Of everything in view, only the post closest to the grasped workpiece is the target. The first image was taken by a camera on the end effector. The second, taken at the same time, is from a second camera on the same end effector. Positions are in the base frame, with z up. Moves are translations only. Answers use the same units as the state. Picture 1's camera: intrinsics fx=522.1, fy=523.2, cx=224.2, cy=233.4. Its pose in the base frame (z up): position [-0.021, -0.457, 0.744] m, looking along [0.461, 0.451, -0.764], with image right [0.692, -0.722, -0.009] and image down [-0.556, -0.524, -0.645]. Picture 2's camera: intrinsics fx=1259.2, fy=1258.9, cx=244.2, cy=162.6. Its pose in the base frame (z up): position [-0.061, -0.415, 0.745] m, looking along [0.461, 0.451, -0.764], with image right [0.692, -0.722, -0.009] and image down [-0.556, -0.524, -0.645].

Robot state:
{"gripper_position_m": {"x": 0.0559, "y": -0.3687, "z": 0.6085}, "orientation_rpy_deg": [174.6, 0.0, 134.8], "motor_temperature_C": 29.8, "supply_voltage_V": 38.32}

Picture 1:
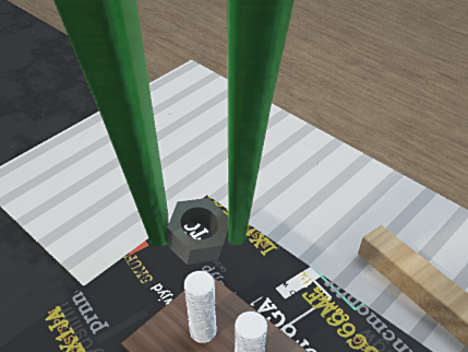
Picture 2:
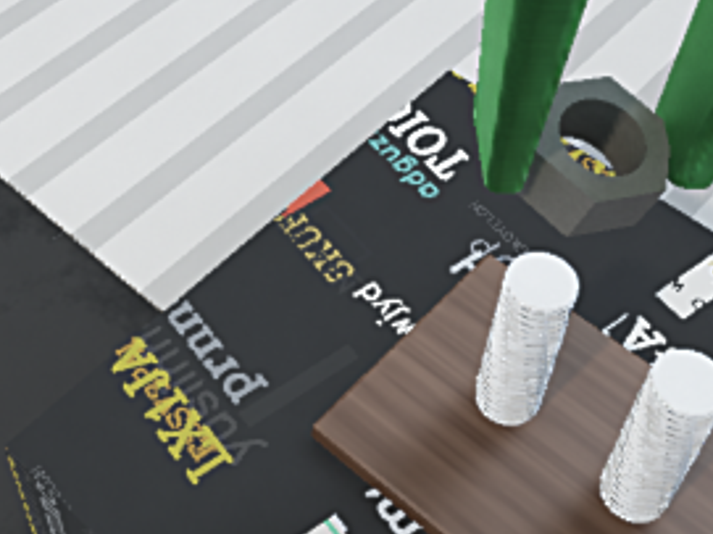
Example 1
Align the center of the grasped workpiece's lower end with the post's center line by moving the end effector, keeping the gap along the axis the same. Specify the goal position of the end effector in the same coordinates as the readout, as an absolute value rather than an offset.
{"x": 0.0559, "y": -0.3687, "z": 0.6085}
